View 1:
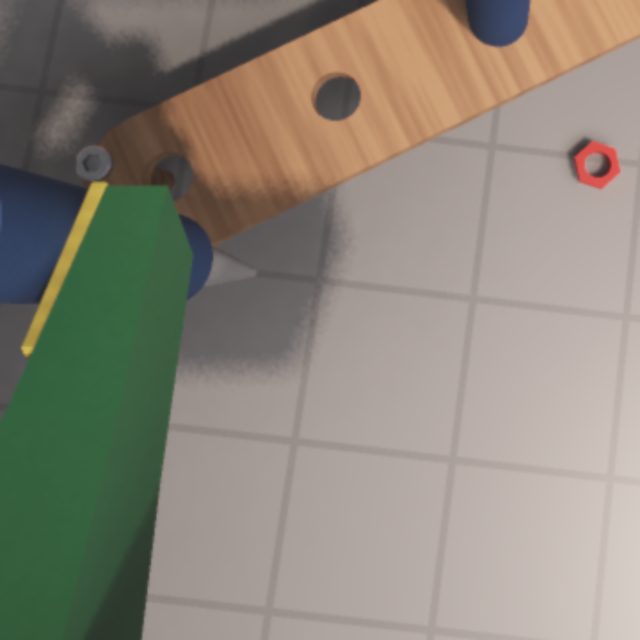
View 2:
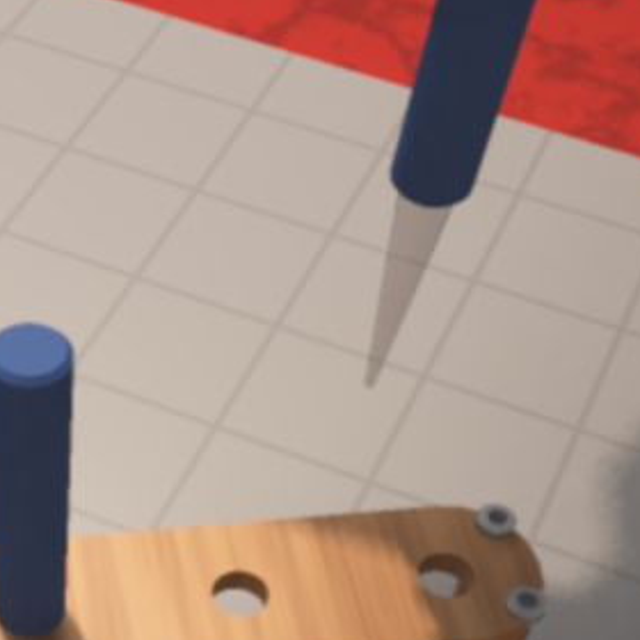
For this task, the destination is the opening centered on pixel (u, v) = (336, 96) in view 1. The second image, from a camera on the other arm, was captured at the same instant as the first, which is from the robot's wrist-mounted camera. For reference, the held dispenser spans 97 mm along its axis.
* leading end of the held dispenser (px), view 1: (251, 272)
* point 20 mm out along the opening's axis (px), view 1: (318, 77)
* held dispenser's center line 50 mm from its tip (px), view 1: (142, 256)
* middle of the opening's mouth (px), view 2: (240, 593)
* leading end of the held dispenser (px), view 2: (369, 384)
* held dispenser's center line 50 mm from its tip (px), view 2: (447, 125)
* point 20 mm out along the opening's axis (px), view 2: (255, 512)
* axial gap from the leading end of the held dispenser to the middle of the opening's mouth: 19.7 mm
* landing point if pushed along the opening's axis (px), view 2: (347, 467)
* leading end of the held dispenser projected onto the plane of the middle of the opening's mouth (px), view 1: (276, 271)
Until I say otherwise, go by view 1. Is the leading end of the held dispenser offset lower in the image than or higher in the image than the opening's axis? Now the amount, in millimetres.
lower, 34.1 mm
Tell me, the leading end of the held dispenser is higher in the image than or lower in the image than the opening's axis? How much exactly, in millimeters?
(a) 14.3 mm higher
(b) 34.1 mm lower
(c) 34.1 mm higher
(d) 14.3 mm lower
b
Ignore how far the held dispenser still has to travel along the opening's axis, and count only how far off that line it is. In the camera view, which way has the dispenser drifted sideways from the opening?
To the left
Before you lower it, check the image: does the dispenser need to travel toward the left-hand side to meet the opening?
No
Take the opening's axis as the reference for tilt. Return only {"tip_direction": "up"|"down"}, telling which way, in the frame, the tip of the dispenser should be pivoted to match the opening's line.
{"tip_direction": "up"}
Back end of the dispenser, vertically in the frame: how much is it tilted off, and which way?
3°, up
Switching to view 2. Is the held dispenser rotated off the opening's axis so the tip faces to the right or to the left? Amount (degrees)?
left, 2°
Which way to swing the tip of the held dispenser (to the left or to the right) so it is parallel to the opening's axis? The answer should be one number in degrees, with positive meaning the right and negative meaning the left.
2
